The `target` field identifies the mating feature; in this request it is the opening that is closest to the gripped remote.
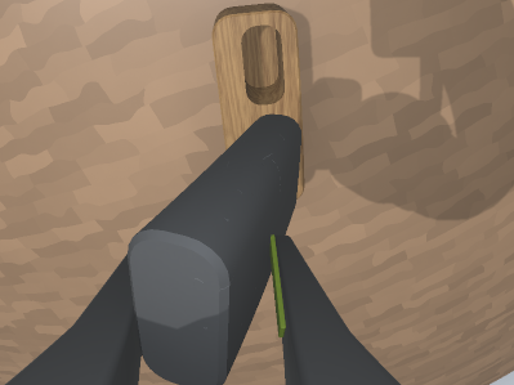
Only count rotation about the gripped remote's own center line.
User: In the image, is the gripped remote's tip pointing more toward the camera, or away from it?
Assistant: Away
